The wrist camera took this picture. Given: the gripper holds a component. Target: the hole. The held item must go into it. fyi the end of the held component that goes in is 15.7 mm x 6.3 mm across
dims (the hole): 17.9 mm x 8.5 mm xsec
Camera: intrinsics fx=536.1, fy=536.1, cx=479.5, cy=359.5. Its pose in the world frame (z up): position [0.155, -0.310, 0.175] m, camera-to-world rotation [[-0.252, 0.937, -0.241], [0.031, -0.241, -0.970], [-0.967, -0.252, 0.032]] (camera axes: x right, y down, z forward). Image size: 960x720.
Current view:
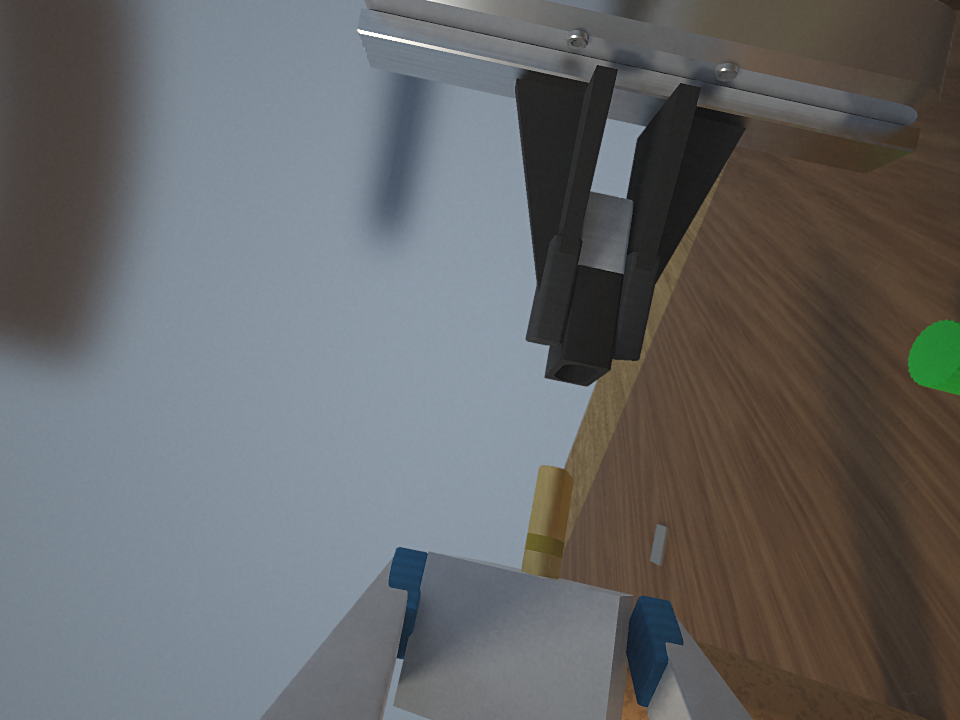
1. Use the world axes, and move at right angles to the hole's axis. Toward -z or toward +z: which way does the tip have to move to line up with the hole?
-z

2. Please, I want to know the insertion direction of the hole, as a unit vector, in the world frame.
[-1.00, 0.00, 0.06]

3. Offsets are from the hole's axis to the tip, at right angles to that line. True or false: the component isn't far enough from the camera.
True

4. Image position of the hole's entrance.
(575, 374)

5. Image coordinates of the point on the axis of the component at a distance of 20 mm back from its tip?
(542, 562)

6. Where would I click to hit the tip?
(557, 472)

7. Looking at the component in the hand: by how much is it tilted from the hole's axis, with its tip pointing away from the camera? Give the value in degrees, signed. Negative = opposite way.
5.1

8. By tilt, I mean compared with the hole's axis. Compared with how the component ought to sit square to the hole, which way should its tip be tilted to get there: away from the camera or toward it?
Toward it

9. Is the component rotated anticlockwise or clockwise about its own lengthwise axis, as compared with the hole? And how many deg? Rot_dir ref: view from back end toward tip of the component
23.8° anticlockwise

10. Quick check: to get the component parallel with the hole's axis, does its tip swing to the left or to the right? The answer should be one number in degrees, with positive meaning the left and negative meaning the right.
0.3

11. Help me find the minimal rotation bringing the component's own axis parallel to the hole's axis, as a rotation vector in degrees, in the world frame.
[0, 1, -5]

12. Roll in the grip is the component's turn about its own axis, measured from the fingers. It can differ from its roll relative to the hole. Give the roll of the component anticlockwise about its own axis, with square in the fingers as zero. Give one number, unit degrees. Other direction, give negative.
23.8

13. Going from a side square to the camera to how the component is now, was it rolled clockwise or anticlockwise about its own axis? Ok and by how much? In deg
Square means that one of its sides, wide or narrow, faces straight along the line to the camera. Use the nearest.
12.6° anticlockwise
